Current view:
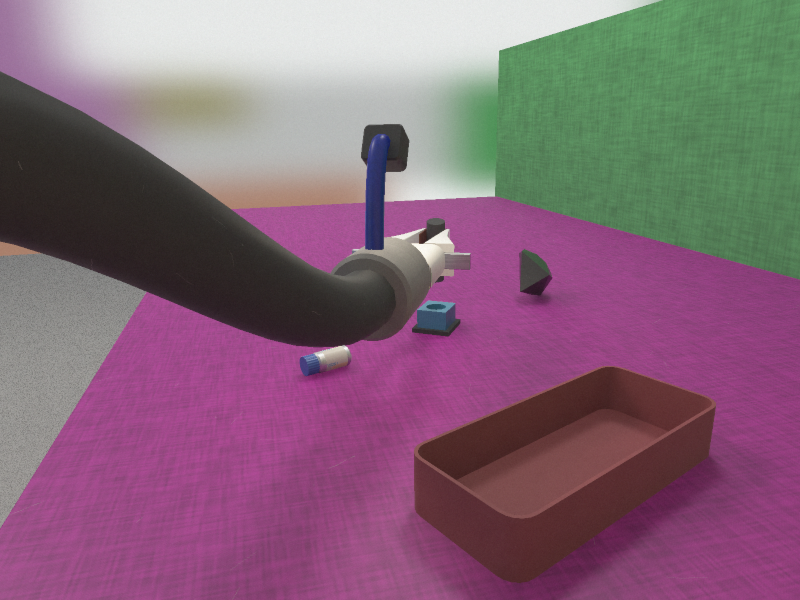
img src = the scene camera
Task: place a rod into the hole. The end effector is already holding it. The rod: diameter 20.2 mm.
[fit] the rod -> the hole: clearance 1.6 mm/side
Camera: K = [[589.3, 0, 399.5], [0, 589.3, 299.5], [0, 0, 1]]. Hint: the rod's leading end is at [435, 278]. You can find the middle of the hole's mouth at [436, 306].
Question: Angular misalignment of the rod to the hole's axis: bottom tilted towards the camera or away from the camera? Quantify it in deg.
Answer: 13° away
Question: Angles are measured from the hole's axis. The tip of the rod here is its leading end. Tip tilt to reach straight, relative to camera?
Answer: 13° toward the camera.
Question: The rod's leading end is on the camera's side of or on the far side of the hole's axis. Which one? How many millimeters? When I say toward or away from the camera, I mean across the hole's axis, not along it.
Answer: Can't tell exactly from this view: probably between 3 mm to the camera's side and 14 mm to the far side. A closer look or another angle would help.
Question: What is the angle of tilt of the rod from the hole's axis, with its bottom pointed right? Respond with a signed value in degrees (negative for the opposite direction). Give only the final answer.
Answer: 0
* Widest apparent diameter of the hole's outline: 20 px
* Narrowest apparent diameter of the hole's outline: 6 px
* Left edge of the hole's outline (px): [426, 306]
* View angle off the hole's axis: 73°
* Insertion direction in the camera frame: [0.02, 0.96, 0.28]
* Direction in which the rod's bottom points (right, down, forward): [0.02, 0.87, 0.49]
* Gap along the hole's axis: 34 mm
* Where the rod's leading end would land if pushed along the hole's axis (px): [435, 306]
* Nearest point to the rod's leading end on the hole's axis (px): [436, 278]
